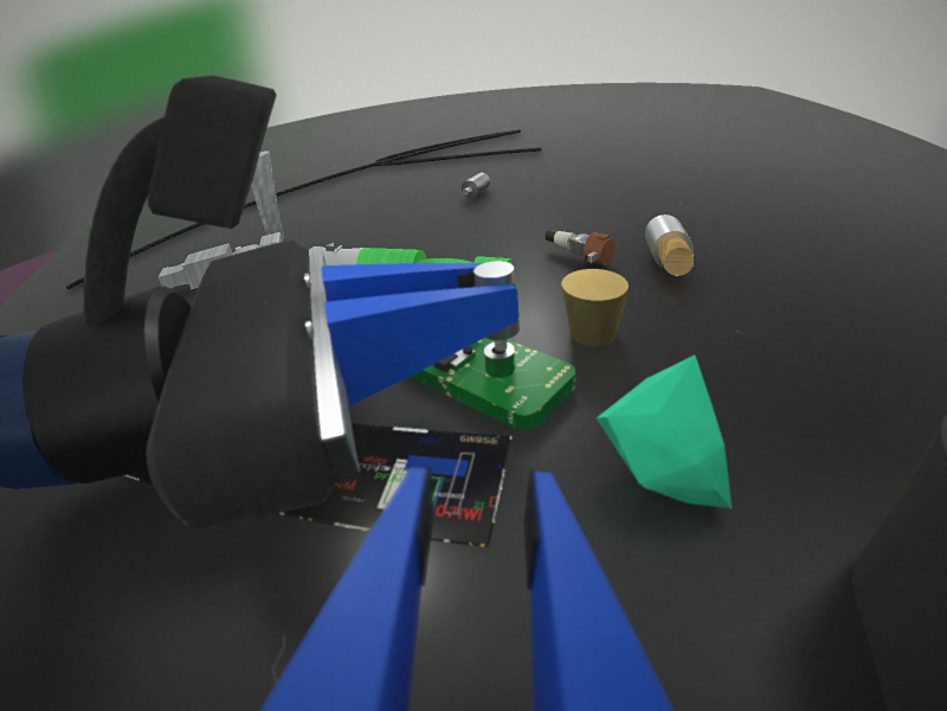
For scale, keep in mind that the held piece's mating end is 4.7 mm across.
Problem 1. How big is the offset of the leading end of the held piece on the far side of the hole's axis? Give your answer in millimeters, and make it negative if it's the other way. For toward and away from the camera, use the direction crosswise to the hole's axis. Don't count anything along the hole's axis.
0.7
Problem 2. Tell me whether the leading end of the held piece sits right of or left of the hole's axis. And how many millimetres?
0.9 mm right
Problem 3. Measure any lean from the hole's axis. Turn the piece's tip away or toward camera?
away
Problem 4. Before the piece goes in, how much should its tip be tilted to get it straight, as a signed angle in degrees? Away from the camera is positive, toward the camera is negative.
+2°
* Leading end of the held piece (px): (501, 348)
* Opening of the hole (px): (498, 350)
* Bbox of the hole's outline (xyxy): [491, 345, 506, 354]
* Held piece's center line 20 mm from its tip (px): (496, 298)
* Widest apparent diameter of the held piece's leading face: 13 px
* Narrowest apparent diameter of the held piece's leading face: 7 px
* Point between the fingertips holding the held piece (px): (508, 290)
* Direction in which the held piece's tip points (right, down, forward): [0.11, 0.83, 0.54]
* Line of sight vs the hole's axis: 55°
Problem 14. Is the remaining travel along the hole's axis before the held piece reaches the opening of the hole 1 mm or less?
Yes
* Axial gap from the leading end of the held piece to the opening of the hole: 0.2 mm
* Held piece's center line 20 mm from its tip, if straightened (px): (497, 299)
